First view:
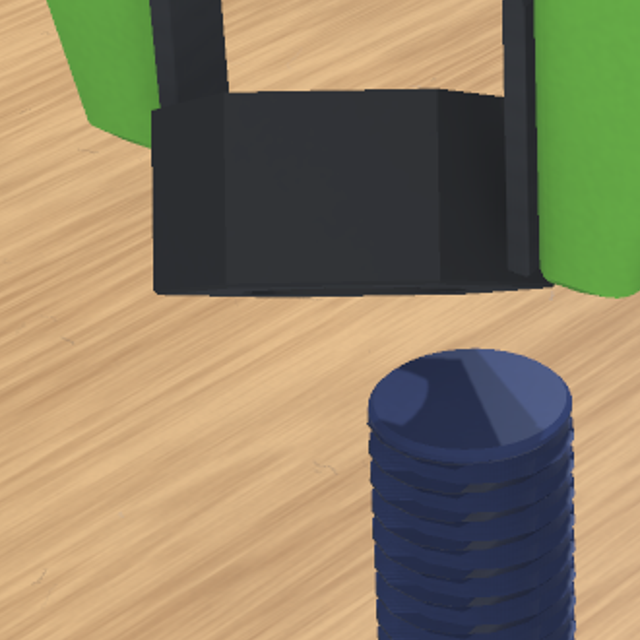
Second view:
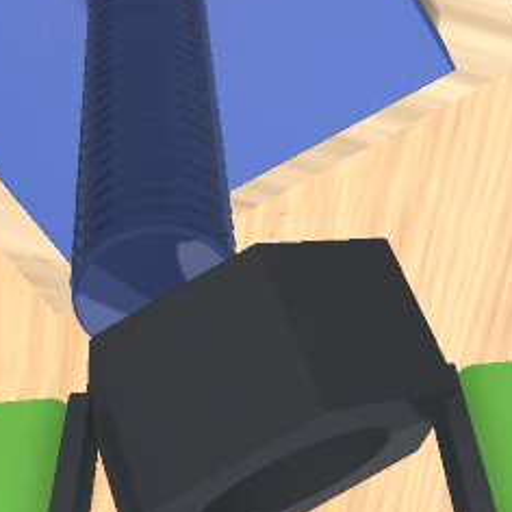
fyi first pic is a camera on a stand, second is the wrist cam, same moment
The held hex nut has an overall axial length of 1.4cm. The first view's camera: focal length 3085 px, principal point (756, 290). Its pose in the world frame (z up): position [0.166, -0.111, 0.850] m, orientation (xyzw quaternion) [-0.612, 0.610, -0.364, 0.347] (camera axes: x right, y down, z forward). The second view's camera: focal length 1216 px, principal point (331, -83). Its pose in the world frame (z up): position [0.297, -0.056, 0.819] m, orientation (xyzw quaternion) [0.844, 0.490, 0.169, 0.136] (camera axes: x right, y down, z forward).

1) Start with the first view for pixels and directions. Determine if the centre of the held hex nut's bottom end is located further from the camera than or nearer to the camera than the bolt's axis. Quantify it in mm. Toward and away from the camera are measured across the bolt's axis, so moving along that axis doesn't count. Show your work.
The first view: leading end at (355, 291), bolt at (470, 397)
The second view: leading end at (234, 321), bolt at (155, 296)
Let g be the gap along the axis, d the offset away from the first view's camera, and s the offset to the right in the first view
s ≈ -8.2 mm
In the first view it looks 8.0 mm out along the axis: 0.85 g + 0.52 d + 0.01 s = 8.0
In the second view it looks 6.5 mm across the axis (right is positive): 0.59 d - 0.81 s = 6.5
Solving: g = 9.7 mm, d = -0.2 mm
So: Nearer, 0.2 mm
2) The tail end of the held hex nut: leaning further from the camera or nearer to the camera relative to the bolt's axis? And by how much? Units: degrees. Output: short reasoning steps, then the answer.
If it were straight, the held hex nut would be seen about 60° from end-on
It's seen about 92° from end-on
Its tail end leans 92 - 60 = 32° further from the camera, so its leading end points nearer to the camera
So: Further, 32°
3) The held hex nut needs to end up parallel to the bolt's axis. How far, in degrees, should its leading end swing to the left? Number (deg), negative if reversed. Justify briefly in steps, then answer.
Leading end at (355, 291)
10 mm back along its center line: (353, 155)
If it were straight, that would be at (349, 170)
The difference has a component of 3.0 px to the right
At about 13.88 px/mm, that's 3.0 / 13.88 = 0.2 mm
Its tail end leans asin(0.2 / 10) = 1° that way, so its leading end points to the left
So: -1
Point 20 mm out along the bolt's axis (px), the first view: (463, 161)
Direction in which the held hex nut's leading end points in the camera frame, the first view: [0.02, 1.00, -0.03]
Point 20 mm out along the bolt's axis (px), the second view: (161, 470)
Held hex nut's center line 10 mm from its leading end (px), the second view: (278, 435)
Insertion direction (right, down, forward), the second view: [-0.15, -0.40, 0.91]
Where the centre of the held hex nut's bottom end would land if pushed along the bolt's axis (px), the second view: (226, 248)
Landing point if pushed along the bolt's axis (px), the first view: (360, 403)
